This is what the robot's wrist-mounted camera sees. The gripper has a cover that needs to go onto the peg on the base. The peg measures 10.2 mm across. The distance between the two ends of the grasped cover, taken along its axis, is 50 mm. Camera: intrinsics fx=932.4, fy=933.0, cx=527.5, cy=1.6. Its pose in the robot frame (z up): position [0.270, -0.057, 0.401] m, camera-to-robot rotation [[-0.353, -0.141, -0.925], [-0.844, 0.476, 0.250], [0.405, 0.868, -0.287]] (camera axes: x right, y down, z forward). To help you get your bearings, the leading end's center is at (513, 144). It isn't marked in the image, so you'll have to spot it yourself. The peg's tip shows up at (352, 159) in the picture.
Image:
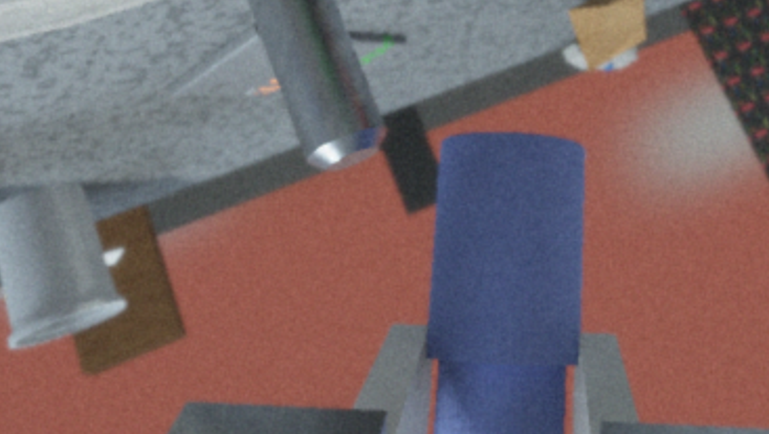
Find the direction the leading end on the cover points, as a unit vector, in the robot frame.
[-0.17, -0.41, -0.90]
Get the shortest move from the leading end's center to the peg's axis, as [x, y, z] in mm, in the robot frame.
[7.5, 16.9, 0.0]
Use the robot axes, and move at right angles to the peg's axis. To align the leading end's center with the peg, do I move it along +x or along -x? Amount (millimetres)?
+x, 7.5 mm
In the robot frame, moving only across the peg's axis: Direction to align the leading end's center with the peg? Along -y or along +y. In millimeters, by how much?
+y, 16.9 mm
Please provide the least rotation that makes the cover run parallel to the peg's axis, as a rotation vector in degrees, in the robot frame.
[24, -10, 0]
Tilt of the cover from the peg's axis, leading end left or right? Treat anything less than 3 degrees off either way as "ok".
Right
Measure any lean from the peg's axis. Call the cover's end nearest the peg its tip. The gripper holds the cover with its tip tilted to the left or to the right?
The tip is tilted to the right.
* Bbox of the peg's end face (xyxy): [326, 147, 378, 171]
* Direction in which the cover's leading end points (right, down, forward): [0.04, -0.95, 0.32]
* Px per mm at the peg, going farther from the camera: 1.9
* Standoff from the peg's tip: 6.2 mm
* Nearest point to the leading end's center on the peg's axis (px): (370, 207)
